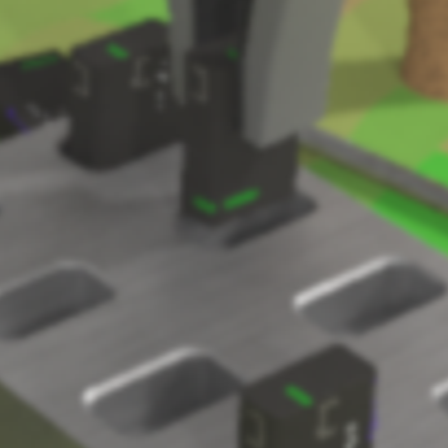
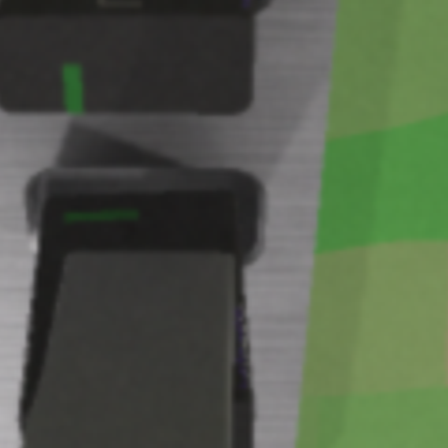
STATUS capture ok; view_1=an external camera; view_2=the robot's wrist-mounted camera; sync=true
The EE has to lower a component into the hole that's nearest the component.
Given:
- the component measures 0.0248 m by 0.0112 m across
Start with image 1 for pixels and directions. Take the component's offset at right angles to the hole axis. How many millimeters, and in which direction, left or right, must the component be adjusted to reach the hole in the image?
1.0 mm, right

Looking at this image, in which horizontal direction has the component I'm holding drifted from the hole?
To the left.

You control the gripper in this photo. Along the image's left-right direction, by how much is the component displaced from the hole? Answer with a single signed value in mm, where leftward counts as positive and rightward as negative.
+1.0 mm

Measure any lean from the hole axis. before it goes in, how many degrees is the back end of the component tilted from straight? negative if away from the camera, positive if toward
-3°

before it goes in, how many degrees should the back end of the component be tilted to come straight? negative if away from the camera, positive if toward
+3°

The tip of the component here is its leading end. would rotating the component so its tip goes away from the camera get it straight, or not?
yes
